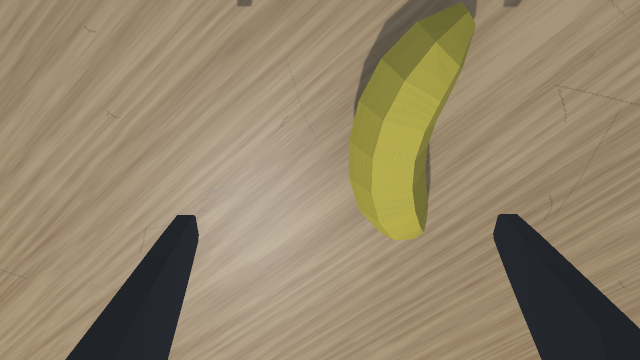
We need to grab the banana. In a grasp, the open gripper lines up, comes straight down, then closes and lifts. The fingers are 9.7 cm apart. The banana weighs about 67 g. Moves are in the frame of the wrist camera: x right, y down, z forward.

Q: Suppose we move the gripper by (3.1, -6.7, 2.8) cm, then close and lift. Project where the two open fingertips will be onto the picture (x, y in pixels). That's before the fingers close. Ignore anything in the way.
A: (298, 43) and (547, 43)

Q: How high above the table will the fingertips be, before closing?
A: 1.6 cm

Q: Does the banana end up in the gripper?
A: No.
